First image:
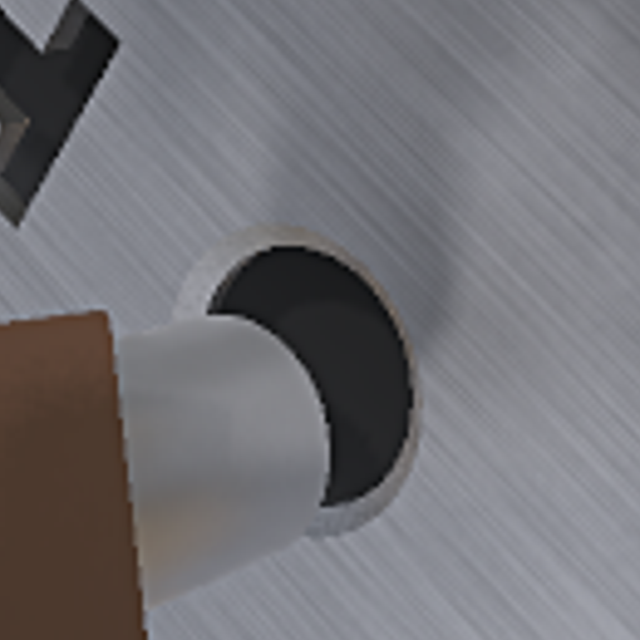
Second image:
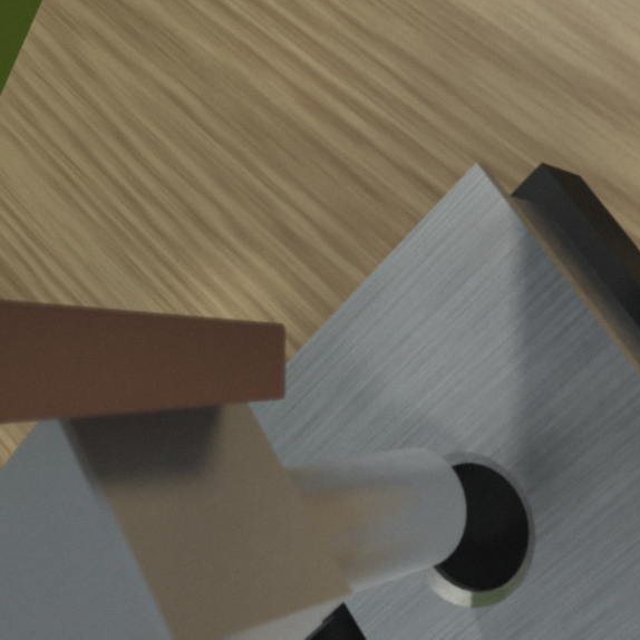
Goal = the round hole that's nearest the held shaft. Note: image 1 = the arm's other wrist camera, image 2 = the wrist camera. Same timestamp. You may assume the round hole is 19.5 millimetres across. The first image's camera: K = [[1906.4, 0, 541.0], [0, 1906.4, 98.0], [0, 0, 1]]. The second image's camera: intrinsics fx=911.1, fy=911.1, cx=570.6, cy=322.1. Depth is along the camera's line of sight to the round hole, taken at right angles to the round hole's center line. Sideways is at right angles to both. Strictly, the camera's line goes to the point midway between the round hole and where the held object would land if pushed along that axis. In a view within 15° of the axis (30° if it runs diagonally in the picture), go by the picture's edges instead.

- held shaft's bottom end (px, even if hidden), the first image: (247, 431)
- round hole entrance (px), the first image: (289, 381)
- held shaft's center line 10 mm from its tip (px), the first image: (143, 466)
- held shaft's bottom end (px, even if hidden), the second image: (425, 504)
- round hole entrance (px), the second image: (466, 529)
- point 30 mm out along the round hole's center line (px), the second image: (333, 581)
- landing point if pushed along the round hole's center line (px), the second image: (471, 490)
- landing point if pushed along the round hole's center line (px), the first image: (356, 386)

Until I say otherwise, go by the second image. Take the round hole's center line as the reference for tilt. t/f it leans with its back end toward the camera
false

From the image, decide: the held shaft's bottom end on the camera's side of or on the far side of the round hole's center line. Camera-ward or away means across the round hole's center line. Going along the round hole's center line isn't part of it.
camera's side

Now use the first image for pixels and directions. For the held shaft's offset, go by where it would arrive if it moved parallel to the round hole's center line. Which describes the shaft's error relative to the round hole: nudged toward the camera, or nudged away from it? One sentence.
It's nudged toward the camera.

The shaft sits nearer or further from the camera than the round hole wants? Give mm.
Nearer, 6 mm.

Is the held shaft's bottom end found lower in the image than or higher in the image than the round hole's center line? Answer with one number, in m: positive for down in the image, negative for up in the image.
0.002

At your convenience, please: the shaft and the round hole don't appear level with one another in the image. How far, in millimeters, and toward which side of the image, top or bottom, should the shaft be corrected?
Toward the top, 2 mm
